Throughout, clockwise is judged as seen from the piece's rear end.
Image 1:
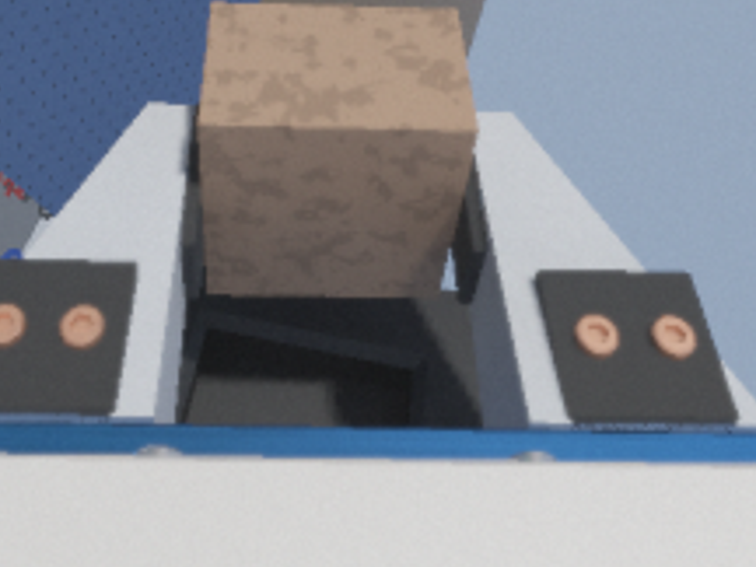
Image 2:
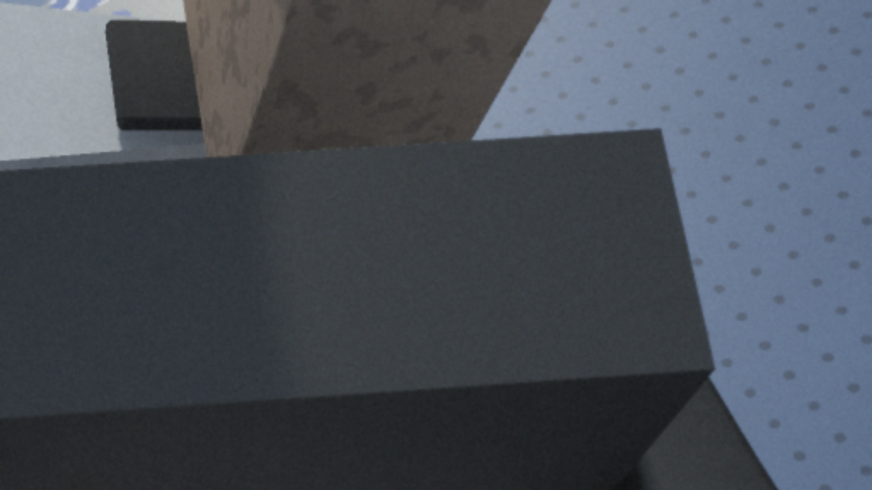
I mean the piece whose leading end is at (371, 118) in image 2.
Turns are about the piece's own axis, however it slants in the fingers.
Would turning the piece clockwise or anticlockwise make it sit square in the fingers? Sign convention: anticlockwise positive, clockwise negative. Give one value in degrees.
0
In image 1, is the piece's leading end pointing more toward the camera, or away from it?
Away
